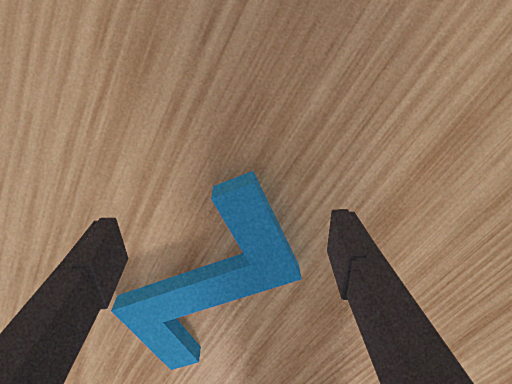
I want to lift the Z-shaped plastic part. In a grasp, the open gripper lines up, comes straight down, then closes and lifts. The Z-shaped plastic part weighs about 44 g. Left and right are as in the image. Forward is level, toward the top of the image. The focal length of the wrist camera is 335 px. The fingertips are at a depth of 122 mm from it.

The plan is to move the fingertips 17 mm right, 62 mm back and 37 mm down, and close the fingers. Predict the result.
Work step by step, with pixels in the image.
Open fingertips: (197, 280) and (331, 275)
Their height above the table: 8 mm
Way in: a finger hits the Z-shaped plastic part at (188, 296).
Answer: A finger hits the Z-shaped plastic part on the way in.

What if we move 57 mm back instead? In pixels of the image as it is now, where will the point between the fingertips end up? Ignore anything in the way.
(232, 332)

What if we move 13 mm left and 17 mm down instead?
(195, 208)

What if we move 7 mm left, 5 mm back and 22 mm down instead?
(213, 212)

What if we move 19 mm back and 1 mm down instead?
(228, 272)

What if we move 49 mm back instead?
(231, 320)

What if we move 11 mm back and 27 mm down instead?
(230, 214)

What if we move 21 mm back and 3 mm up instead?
(228, 280)
